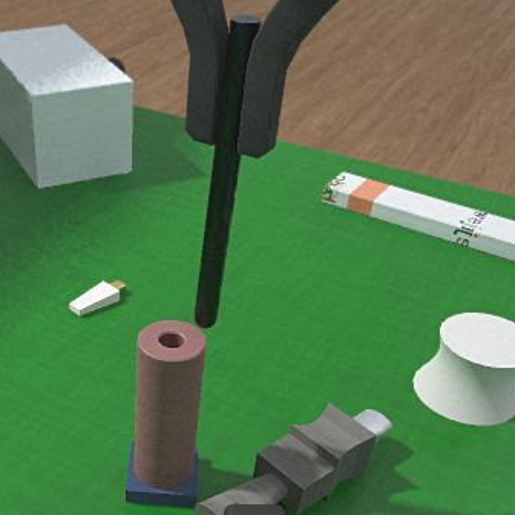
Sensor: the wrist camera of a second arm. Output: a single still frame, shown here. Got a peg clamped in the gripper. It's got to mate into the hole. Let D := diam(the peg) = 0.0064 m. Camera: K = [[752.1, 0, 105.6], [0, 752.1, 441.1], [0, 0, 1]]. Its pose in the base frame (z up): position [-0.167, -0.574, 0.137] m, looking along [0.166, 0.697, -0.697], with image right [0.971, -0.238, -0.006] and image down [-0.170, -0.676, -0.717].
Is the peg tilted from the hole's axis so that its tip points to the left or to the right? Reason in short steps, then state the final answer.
Tip at [204, 326]
50 mm back along its center line: [229, 143]
If it were straight, that would be at [222, 144]
The difference has a component of 6.2 px to the right
At about 4.43 px/mm, that's 6.2 / 4.43 = 1.4 mm
Its rear end leans asin(1.4 / 50) = 2° that way, so its tip points to the left
=> left

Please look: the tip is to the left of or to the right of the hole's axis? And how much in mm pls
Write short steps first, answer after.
Tip at [204, 326], hole at [172, 339]
Gap along the axis ≈ 0.9 mm
Pushed straight in, it lands at [203, 328]
Its miss has a component of 30.9 px to the right
Scale that way ≈ 3.69 px/mm
Offset = 30.9 / 3.69 = 8.4 mm
=> 8.4 mm right

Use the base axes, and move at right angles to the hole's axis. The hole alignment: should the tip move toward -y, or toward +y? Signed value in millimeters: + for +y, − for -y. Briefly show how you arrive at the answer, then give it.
Move to the right ≈ -8.4 mm, along [0.93, -0.36, 0.00]
Move further from the camera ≈ -5.8 mm, along [0.36, 0.93, 0.00]
y: -8.4 × -0.36 + -5.8 × 0.93 = -2.4 mm
=> -2.4

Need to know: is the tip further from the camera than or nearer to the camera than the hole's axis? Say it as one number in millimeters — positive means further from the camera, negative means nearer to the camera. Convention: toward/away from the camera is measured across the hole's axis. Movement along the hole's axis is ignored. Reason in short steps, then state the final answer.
Tip at [204, 326], hole at [172, 339]
Gap along the axis ≈ 0.9 mm
Pushed straight in, it lands at [203, 328]
Its miss has a component of 12.7 px further from the camera
Scale that way ≈ 2.18 px/mm
Offset = 12.7 / 2.18 = 5.8 mm
=> 5.8

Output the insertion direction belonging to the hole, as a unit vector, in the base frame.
[0.00, 0.00, -1.00]

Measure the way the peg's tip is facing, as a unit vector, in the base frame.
[-0.03, -0.01, -1.00]

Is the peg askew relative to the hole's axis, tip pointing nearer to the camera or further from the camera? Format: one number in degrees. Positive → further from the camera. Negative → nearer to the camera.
-1

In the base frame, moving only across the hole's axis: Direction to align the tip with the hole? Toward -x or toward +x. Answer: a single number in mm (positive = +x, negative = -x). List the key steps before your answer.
Move to the right ≈ -8.4 mm, along [0.93, -0.36, 0.00]
Move further from the camera ≈ -5.8 mm, along [0.36, 0.93, 0.00]
x: -8.4 × 0.93 + -5.8 × 0.36 = -9.9 mm
=> -9.9
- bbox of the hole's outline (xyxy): [159, 331, 184, 347]
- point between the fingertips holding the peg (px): [228, 147]
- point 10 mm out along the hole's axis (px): [174, 308]
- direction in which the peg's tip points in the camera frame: [-0.02, 0.73, 0.68]
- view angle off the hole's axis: 54°
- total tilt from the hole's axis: 2°
